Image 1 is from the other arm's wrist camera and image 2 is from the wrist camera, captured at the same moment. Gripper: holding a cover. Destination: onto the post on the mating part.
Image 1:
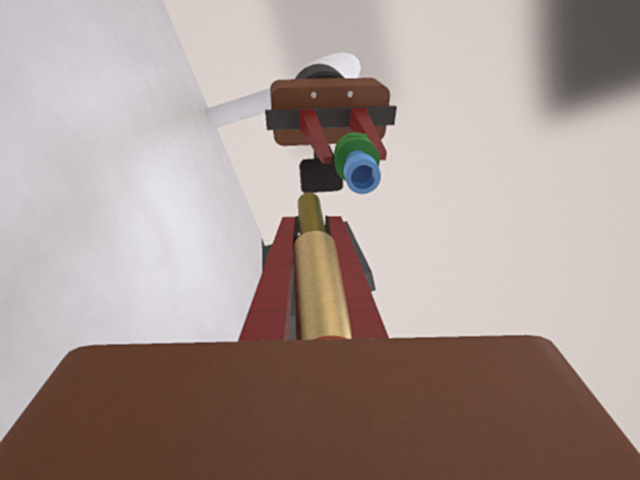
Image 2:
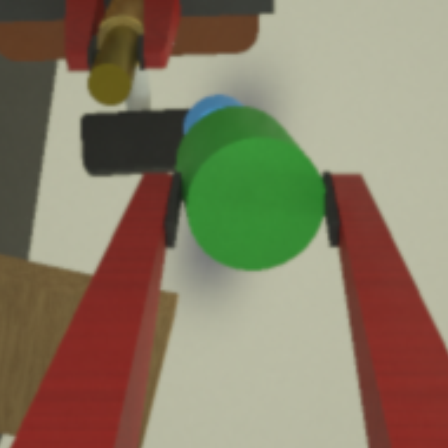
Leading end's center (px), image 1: (363, 177)
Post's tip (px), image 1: (308, 202)
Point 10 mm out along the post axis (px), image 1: (307, 195)
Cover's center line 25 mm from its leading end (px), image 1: (359, 166)
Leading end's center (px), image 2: (217, 128)
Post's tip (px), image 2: (109, 85)
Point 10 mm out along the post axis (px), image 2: (105, 96)
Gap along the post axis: 4 mm
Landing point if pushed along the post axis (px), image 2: (217, 122)
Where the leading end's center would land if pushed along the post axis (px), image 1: (364, 180)
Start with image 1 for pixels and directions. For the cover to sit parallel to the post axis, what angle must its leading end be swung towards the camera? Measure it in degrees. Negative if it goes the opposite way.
-8
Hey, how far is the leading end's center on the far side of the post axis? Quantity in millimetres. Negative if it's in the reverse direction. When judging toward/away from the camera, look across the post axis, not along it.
-3
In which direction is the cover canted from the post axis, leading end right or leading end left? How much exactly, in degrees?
3 degrees left
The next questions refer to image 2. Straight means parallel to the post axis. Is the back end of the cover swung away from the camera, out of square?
No
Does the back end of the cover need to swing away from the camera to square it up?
Yes
